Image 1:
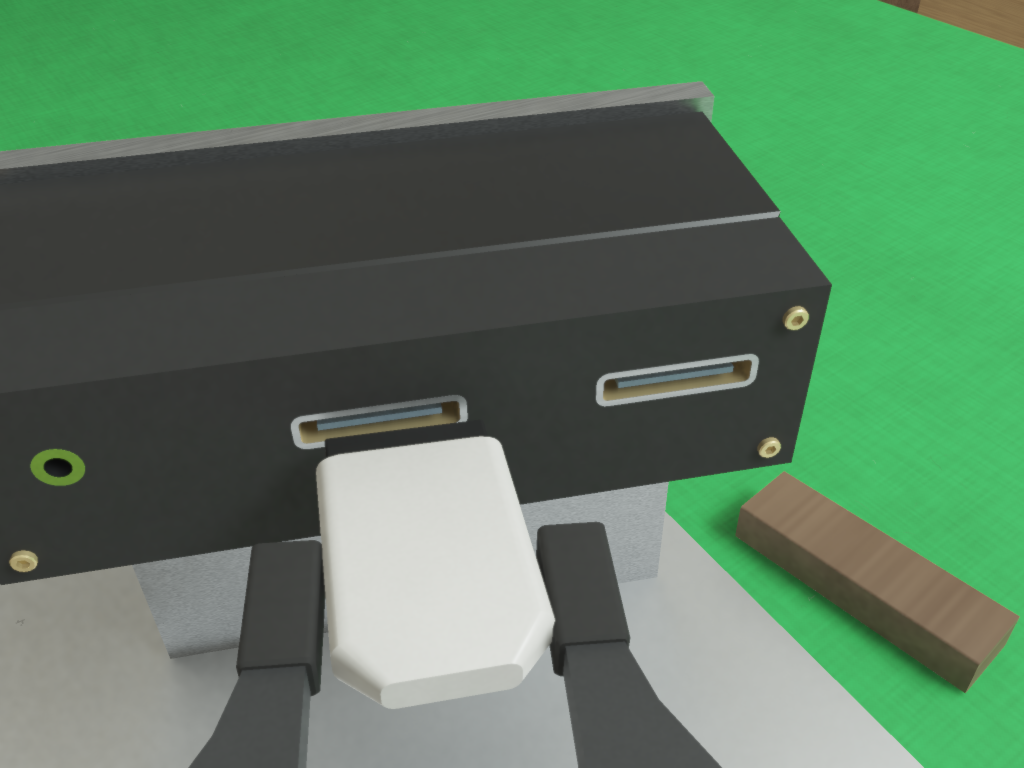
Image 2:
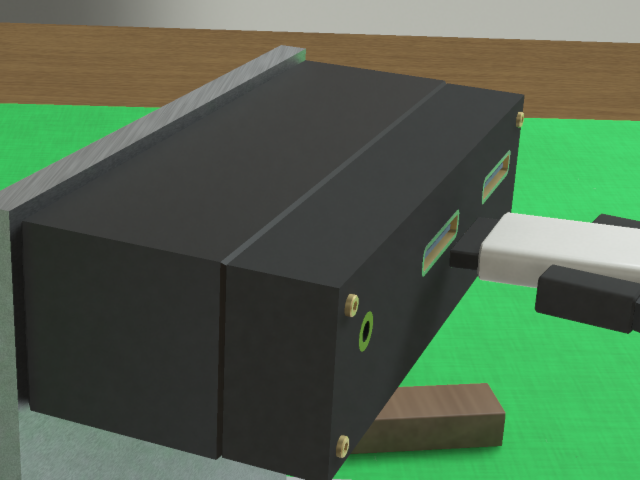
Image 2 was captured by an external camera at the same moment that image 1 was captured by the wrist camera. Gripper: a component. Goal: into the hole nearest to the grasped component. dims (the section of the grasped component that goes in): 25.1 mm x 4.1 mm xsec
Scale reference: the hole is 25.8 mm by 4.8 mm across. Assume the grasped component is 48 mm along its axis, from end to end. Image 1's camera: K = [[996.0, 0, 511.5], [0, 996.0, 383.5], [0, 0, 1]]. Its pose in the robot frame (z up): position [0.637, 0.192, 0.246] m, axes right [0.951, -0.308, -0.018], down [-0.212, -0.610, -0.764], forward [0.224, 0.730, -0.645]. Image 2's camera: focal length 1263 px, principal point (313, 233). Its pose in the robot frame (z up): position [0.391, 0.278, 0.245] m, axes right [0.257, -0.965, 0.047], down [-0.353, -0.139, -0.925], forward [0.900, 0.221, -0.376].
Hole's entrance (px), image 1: (380, 422)
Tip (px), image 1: (405, 437)
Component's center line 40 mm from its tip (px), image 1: (443, 636)
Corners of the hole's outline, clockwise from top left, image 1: (297, 422), (459, 399), (460, 421), (302, 444)
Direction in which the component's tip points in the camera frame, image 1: [-0.20, -0.59, 0.78]
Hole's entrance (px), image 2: (441, 242)
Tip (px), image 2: (464, 240)
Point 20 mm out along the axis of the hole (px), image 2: (529, 258)
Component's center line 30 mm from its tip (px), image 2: (598, 259)
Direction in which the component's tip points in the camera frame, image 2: [-0.93, -0.13, 0.33]
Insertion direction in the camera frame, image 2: [-0.93, -0.18, 0.33]
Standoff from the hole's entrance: 4.3 mm
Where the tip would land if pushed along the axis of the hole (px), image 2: (445, 237)
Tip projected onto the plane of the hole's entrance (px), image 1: (402, 419)
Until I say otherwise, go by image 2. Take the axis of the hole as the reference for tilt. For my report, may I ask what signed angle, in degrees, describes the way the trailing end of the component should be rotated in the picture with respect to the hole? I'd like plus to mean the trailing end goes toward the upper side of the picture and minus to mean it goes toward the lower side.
-3°
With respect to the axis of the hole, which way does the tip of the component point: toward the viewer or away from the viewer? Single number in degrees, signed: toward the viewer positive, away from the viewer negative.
0
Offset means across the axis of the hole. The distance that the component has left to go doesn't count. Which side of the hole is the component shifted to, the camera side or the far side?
The far side, 3.3 mm.
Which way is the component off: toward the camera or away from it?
Away from the camera, 3.3 mm.
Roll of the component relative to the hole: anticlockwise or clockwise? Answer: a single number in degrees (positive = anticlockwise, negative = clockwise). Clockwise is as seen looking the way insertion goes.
-2
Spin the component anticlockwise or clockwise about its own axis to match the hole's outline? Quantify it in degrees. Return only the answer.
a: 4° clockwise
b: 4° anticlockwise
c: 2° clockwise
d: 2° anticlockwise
d
